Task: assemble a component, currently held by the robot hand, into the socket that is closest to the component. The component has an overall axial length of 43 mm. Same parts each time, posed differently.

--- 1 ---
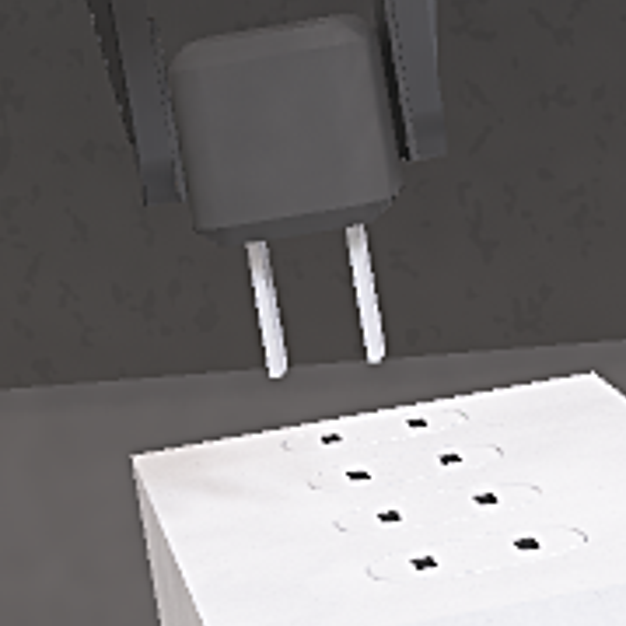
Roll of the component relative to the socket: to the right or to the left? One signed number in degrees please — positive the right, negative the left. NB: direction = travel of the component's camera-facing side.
-13
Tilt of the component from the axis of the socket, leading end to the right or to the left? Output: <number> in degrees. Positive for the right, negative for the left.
1
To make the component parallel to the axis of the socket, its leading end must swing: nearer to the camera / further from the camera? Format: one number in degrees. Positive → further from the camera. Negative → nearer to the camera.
2
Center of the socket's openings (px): (437, 507)
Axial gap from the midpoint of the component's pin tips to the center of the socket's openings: 21.0 mm

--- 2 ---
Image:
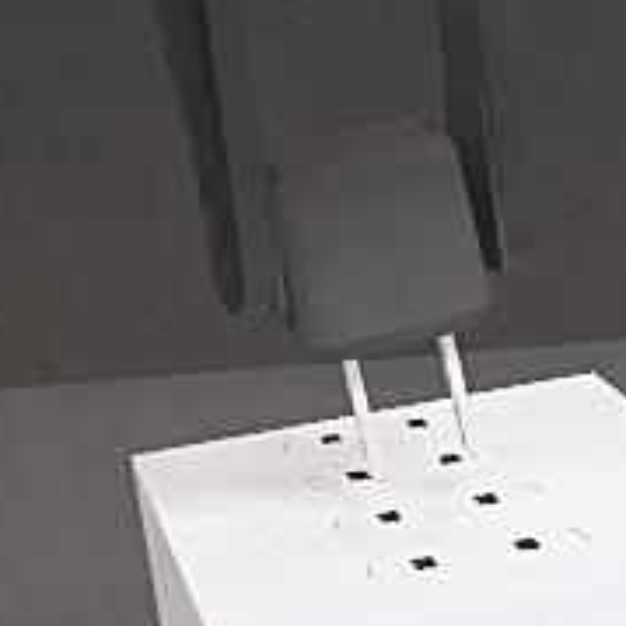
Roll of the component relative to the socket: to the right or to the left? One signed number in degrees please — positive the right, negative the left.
-1
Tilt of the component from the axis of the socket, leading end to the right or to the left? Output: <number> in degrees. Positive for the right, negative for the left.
4
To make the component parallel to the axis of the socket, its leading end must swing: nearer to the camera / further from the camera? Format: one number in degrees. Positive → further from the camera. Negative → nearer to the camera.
-3
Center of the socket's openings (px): (437, 507)
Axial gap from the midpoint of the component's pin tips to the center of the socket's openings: 5.0 mm

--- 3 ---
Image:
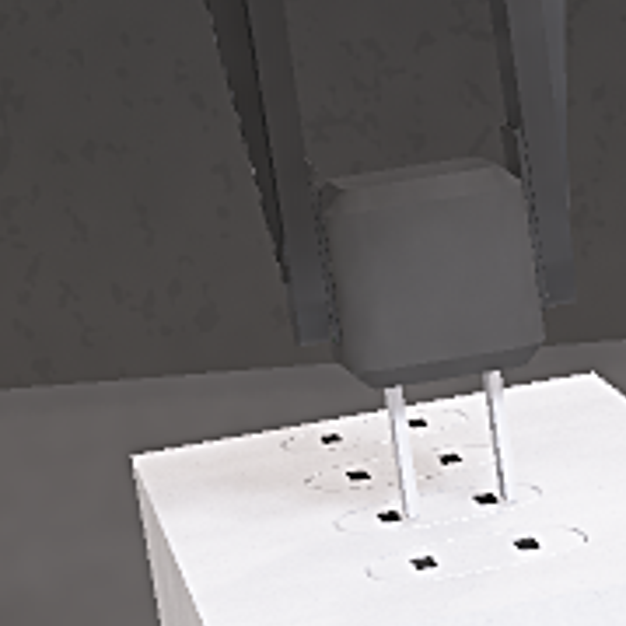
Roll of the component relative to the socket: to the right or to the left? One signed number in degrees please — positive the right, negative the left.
0
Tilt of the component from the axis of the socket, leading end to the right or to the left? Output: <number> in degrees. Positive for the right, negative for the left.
-1
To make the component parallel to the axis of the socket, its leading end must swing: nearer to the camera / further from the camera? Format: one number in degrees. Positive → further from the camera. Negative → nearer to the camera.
2
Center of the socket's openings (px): (437, 507)
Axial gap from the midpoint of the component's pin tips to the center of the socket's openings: 0.4 mm

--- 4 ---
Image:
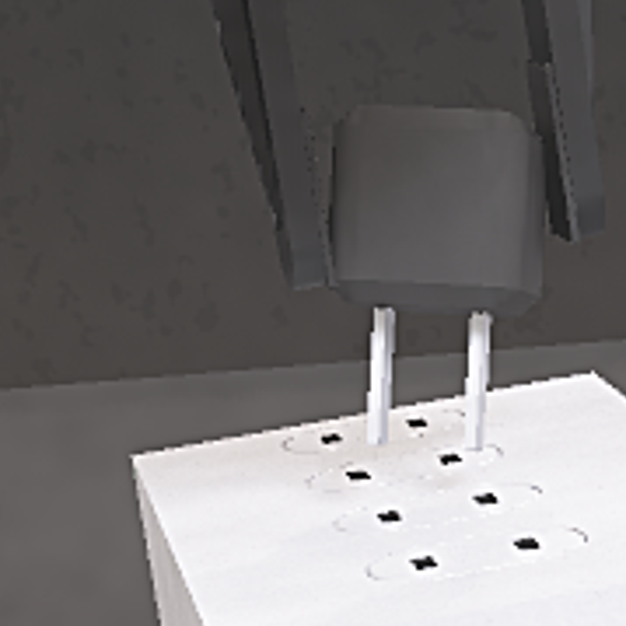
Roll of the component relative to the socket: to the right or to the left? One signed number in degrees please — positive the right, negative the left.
-17
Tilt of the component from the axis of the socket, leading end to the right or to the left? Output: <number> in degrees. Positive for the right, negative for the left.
-13
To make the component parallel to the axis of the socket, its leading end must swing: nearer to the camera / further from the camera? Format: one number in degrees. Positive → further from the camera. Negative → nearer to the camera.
10
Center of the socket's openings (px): (437, 507)
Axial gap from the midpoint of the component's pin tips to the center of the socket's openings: 6.9 mm

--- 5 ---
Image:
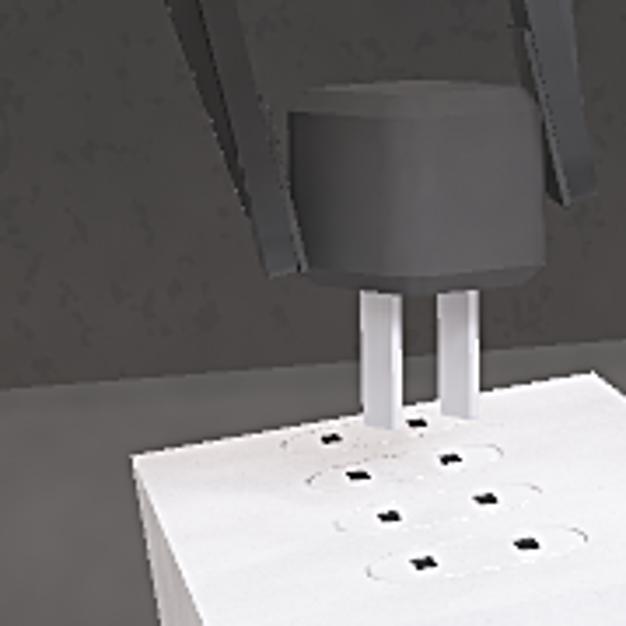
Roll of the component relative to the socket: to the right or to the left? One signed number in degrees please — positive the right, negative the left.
31
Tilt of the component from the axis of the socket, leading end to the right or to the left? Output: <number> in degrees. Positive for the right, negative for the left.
-8
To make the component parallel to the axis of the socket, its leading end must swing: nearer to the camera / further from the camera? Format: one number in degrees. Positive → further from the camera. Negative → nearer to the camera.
1
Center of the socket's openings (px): (437, 507)
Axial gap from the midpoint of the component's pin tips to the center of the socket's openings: 10.7 mm

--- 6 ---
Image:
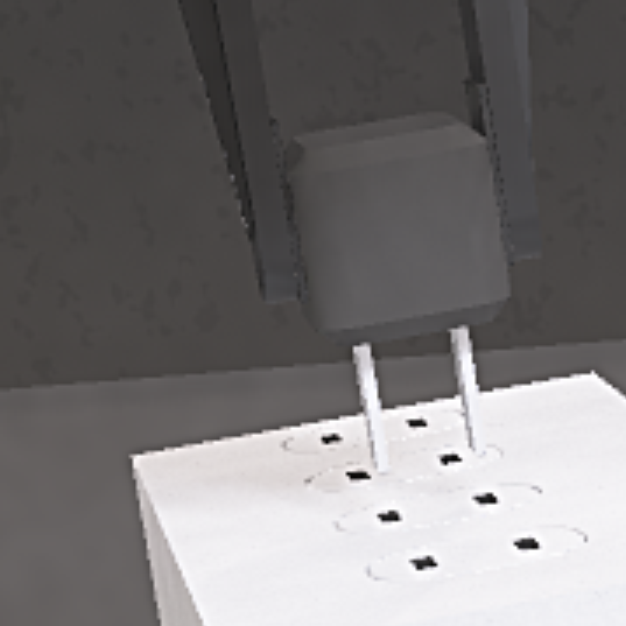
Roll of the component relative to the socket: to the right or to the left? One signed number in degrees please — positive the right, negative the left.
0
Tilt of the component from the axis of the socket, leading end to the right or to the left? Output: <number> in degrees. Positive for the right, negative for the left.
0
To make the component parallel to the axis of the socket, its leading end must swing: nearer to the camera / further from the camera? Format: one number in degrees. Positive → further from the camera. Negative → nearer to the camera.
0
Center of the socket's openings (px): (437, 507)
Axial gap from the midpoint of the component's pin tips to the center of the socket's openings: 6.1 mm

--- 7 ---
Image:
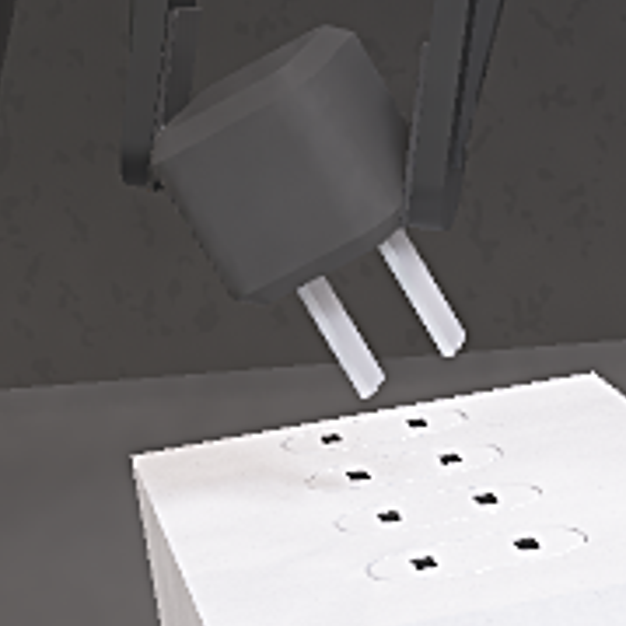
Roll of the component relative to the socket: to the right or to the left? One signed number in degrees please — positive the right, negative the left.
-25
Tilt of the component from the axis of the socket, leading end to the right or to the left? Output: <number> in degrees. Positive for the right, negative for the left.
21
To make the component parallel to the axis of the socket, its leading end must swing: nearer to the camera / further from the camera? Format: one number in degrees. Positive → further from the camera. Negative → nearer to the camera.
-2
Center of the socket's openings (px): (437, 507)
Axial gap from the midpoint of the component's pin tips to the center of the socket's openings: 18.3 mm
